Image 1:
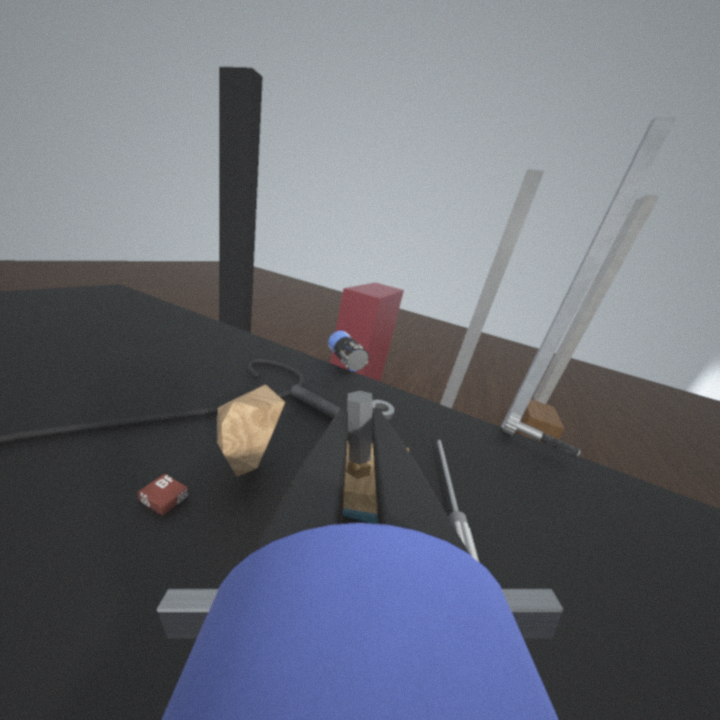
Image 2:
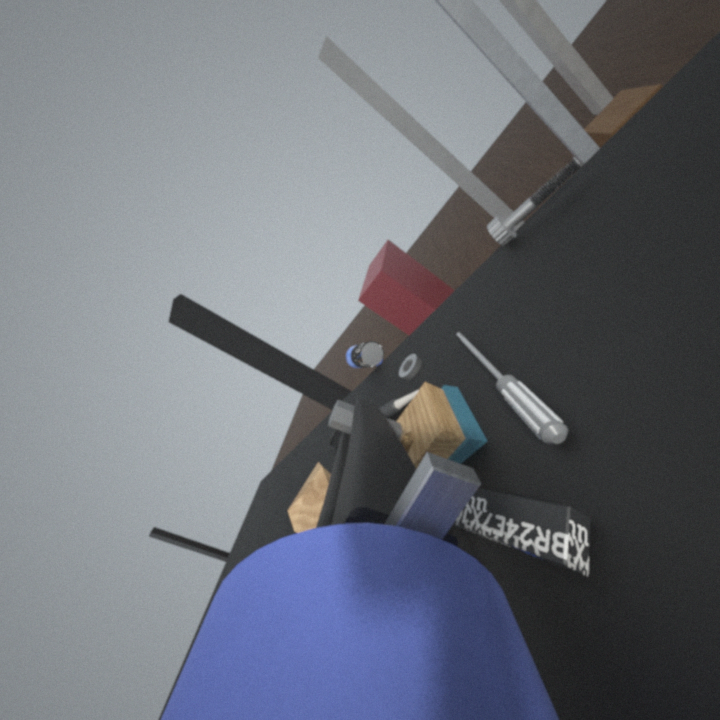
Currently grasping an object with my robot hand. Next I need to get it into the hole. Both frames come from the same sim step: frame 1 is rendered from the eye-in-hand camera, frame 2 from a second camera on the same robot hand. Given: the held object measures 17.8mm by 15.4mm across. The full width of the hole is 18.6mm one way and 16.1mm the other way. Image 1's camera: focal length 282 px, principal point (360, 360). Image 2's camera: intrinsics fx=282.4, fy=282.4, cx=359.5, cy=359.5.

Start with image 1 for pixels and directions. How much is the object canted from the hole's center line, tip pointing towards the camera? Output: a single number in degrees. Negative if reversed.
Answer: 4

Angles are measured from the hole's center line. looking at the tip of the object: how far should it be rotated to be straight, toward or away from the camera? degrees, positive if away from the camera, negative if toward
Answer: +4°

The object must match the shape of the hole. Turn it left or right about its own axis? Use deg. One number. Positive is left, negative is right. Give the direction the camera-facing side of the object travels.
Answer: 8

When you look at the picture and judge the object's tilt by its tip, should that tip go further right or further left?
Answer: The tip should go further left.

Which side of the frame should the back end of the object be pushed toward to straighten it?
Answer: Right

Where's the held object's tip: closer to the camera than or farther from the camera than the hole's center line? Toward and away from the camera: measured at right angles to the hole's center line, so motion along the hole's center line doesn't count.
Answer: farther

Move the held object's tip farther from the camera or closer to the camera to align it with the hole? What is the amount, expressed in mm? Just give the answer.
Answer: 5.3 mm closer
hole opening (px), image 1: (358, 468)
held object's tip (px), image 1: (360, 456)
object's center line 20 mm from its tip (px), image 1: (360, 430)
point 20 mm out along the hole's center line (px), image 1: (360, 444)
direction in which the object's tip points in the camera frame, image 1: [0.00, 0.95, 0.32]
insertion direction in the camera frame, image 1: [-0.06, 0.92, 0.39]
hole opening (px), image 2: (405, 444)
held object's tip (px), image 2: (396, 436)
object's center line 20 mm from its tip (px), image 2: (368, 425)
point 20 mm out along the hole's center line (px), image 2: (378, 434)
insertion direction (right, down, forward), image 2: [0.90, 0.39, 0.21]
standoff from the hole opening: 6.0 mm
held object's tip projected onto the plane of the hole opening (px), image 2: (404, 439)
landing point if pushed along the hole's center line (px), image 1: (359, 463)
